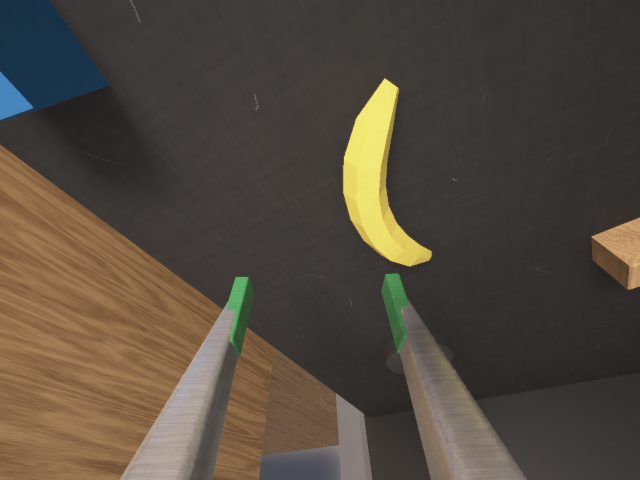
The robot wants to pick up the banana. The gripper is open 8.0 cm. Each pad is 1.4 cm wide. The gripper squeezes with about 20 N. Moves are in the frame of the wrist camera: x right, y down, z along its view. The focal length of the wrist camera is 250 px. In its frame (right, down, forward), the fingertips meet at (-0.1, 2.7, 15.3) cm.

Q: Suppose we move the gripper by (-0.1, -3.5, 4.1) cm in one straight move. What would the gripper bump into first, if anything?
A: The banana

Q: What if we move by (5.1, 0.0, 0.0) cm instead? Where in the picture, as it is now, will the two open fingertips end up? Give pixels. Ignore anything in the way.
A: (336, 285) and (467, 282)

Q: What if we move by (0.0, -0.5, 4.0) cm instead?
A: (265, 269) and (370, 267)

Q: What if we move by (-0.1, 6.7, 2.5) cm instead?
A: (260, 374) and (372, 371)

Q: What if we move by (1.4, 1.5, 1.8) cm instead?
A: (280, 302) and (397, 299)
